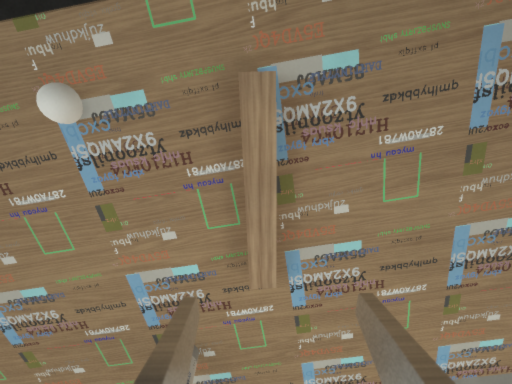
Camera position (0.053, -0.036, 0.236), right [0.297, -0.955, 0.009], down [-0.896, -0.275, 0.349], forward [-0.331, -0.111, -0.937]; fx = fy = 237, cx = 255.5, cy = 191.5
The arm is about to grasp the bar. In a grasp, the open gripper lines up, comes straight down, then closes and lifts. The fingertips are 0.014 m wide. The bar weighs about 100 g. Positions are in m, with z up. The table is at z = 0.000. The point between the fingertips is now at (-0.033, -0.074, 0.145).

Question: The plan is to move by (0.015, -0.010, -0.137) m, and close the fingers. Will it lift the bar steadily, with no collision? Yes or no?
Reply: Yes

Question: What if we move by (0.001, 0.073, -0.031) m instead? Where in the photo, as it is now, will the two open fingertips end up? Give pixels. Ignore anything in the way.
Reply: (87, 235) and (222, 232)

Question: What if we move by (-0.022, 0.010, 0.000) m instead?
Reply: (170, 333) and (321, 330)

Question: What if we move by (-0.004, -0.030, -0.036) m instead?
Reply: (254, 276) and (373, 274)

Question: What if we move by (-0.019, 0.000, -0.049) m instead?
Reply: (207, 270) and (317, 268)

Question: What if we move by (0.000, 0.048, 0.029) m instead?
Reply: (52, 340) and (270, 336)

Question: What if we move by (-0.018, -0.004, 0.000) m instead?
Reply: (199, 333) and (349, 330)

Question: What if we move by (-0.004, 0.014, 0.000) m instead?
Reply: (169, 306) and (328, 303)
